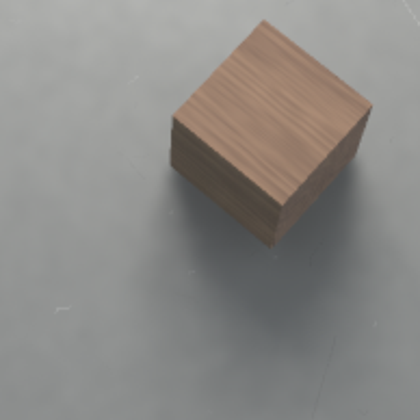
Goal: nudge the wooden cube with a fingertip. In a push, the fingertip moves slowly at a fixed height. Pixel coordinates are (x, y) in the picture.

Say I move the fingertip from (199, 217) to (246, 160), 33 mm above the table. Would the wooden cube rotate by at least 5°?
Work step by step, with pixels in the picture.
In the picture, it goes mostly up.
The center of mass is at (267, 136). Projected to the push's height, it's at (268, 132).
The push's line passes through the center of mass.
Pushing up, through the center of mass, slides it with almost no turn.
Answer: No
